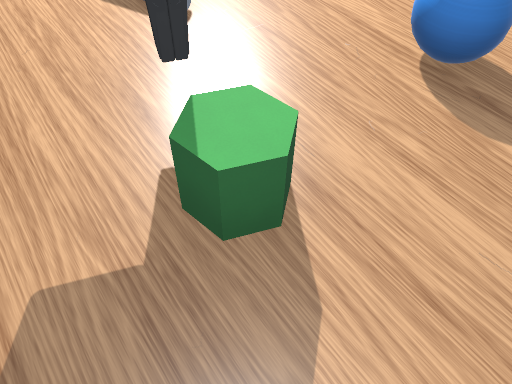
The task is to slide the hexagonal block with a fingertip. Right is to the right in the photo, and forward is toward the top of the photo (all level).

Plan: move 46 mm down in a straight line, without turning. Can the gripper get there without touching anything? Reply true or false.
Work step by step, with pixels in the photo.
Path of the gripper's tip: (172, 52) to (183, 124)
Height above the table: 36 mm to -10 mm
After 37 mm, a finger hits the table at (189, 101).
Answer: false
